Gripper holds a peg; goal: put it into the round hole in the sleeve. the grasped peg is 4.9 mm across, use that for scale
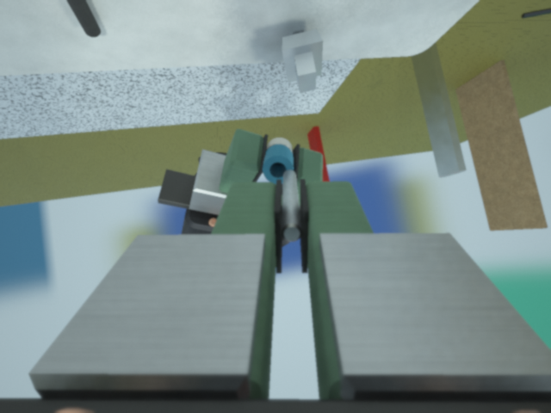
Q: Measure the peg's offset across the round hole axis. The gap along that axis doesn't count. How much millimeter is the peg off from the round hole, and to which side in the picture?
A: 4.5 mm to the right

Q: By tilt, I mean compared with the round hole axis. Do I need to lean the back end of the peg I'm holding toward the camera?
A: No.

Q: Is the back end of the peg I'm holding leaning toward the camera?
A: Yes.

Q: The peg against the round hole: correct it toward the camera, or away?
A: toward the camera
